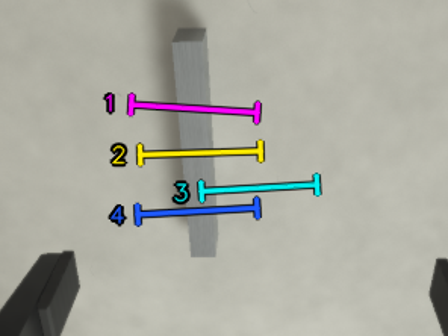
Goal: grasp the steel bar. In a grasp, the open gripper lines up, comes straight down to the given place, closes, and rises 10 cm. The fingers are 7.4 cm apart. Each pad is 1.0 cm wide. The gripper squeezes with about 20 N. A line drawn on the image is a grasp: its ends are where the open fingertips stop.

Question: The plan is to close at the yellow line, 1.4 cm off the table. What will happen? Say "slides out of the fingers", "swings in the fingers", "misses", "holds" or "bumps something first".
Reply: holds
